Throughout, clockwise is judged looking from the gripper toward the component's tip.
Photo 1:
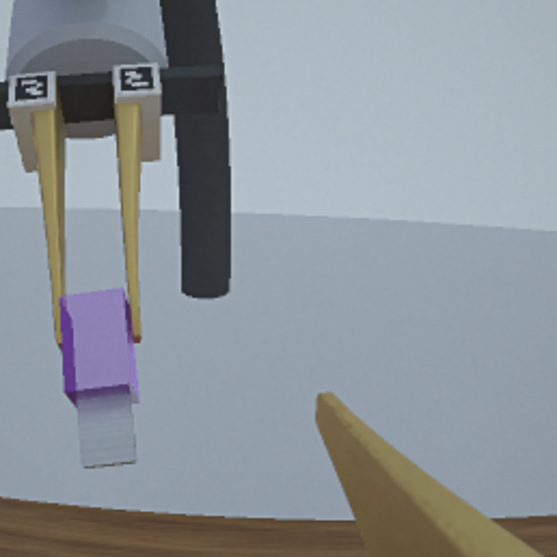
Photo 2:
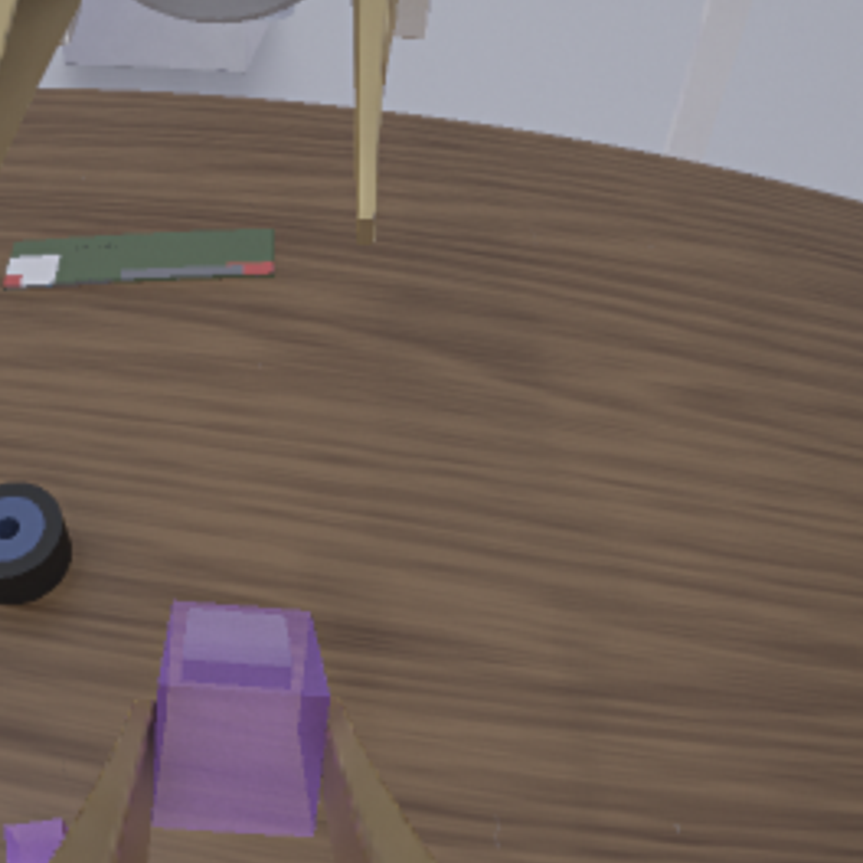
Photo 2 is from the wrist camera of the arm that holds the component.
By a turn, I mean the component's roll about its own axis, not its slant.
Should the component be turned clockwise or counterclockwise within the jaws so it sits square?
counterclockwise
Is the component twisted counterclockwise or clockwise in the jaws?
clockwise
